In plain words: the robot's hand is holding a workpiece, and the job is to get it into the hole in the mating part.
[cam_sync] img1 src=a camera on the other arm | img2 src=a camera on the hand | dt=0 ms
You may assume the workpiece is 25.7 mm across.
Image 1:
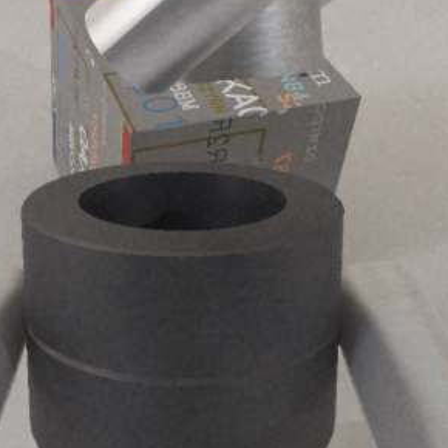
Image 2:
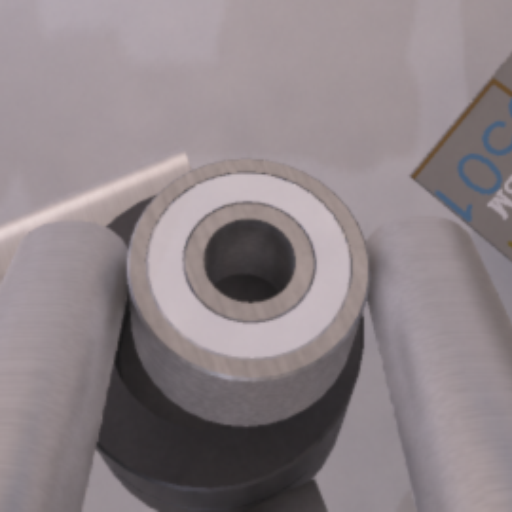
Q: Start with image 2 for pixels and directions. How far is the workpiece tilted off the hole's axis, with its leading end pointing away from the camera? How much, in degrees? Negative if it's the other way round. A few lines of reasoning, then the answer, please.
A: If it were straight, the workpiece would be seen about 18° from end-on
It's seen about 25° from end-on
Its tail end leans 25 - 18 = 7° further from the camera, so its leading end points nearer to the camera
Answer: -7
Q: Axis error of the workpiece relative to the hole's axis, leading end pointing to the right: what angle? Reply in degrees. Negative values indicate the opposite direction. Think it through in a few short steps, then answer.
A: Leading end at [243, 312]
10 mm back along its center line: [248, 272]
If it were straight, that would be at [242, 282]
The difference has a component of 6.5 px to the right
At about 9.34 px/mm, that's 6.5 / 9.34 = 0.7 mm
Its tail end leans asin(0.7 / 10) = 4° that way, so its leading end points to the left
Answer: -4
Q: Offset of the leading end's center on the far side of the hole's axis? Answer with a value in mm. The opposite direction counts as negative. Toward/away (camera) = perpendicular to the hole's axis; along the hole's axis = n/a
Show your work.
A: Image 2: leading end at [243, 312], hole at [210, 322]
Image 1: leading end at [221, 77], hole at [182, 197]
Let g be the gap along the axis, d the offset away from image 2's camera, and s the offset to the right in image 2
s ≈ 4.2 mm
In image 2 it looks 0.6 mm out along the axis: 0.3 g + 0.95 d - 0.05 s = 0.6
In image 1 it looks 15.2 mm out along the axis: 0.96 g + 0.08 d + 0.27 s = 15.2
Solving: g = 15.0 mm, d = -3.9 mm
Answer: -3.9
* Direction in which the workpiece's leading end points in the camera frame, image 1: [0.09, 0.99, 0.10]
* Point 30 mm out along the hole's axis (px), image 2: [199, 232]
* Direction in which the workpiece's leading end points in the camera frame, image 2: [-0.06, 0.65, 0.76]
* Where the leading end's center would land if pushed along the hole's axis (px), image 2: [244, 350]
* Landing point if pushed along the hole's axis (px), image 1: [220, 191]
